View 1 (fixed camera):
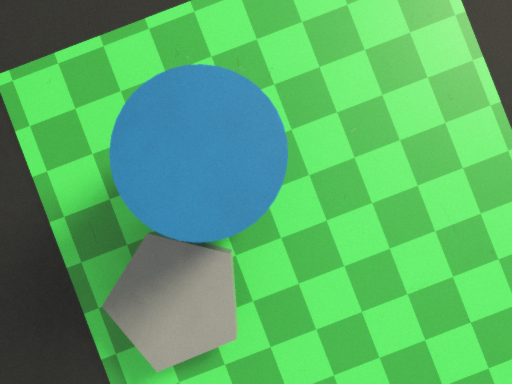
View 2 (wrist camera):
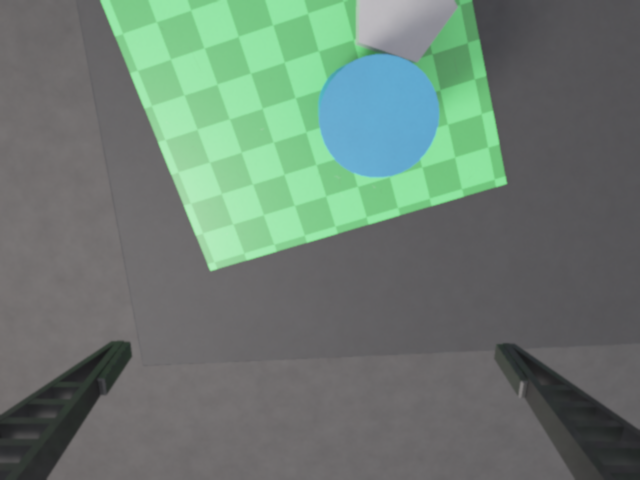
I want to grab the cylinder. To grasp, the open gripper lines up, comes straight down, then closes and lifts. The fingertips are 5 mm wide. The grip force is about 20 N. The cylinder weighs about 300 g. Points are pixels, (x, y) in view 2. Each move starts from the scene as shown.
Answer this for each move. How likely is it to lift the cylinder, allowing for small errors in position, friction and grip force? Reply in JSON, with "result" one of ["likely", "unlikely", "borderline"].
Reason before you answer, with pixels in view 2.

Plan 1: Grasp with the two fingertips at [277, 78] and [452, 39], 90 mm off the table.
Way in: clear.
The fingers overlap it by 21 mm from their tips.
They meet a corner or a slope.
That's too steep for friction to hold.
Answer: {"result": "unlikely"}

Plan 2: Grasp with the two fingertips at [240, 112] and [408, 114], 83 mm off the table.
Way in: a finger hits the cylinder at [421, 113].
Answer: {"result": "unlikely"}
